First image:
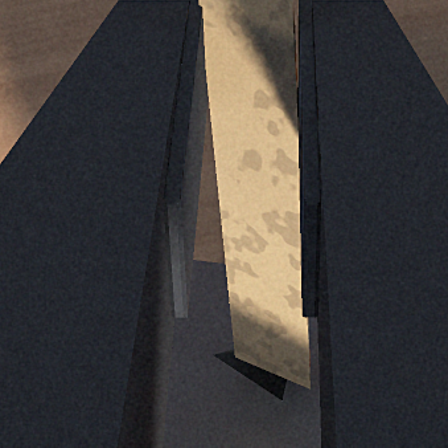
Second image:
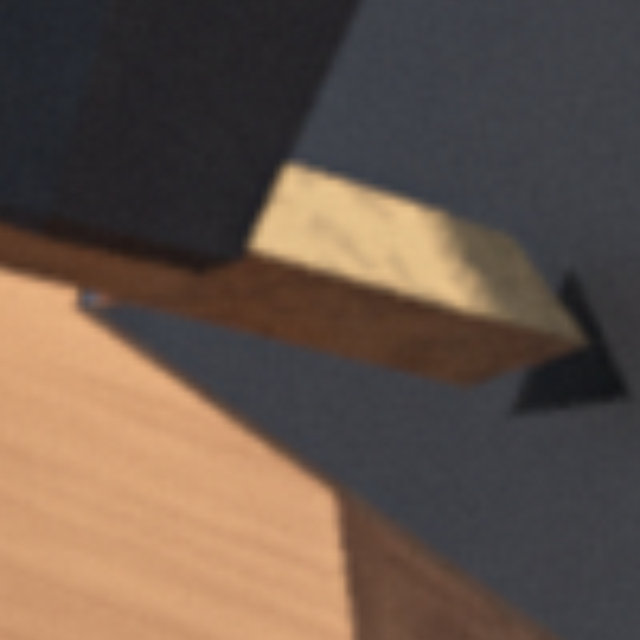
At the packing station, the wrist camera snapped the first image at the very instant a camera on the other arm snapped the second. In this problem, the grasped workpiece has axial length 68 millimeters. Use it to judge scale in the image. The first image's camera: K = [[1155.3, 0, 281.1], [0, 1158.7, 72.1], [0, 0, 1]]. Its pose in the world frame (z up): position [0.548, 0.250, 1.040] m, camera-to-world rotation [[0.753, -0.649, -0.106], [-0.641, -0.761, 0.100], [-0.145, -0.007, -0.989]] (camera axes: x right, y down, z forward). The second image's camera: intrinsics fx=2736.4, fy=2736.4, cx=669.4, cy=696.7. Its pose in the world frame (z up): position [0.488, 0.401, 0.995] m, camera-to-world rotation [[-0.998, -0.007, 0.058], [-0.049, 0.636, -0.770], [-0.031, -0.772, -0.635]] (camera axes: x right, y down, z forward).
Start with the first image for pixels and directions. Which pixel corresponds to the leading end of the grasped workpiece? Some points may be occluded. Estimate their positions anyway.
(285, 359)
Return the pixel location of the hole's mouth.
(264, 361)
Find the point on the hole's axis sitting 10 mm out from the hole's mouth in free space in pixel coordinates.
(263, 306)
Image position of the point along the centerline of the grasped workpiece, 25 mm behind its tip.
(275, 213)
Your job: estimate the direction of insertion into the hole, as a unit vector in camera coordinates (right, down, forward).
[0.00, 0.84, 0.55]
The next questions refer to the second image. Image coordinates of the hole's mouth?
(569, 359)
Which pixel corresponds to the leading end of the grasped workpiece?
(527, 324)
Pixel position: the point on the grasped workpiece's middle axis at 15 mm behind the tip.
(380, 282)
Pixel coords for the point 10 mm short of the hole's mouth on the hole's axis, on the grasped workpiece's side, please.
(469, 337)
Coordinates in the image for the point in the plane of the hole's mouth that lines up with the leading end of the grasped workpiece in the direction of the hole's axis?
(548, 329)
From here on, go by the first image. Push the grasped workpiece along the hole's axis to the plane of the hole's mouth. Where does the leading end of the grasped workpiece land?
(285, 371)
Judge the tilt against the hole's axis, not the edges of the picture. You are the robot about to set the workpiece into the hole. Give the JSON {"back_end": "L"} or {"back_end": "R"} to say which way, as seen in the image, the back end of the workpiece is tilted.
{"back_end": "L"}
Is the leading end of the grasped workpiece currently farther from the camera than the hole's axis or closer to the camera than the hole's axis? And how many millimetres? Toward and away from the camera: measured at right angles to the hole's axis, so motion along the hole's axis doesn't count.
1.6 mm closer
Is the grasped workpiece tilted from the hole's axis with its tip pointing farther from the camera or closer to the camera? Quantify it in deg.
2° farther
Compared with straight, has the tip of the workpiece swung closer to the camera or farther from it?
farther
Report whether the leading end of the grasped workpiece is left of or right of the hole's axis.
Right
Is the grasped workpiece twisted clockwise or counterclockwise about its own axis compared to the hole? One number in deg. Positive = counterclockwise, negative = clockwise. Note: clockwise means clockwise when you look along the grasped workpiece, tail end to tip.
10
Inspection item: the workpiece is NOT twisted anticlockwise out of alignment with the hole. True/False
False
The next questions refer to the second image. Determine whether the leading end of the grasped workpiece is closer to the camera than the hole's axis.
No
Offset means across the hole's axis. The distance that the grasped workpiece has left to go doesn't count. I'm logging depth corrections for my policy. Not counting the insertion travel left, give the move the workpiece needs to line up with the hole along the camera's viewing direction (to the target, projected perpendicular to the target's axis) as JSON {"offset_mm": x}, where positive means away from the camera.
{"offset_mm": -2.6}
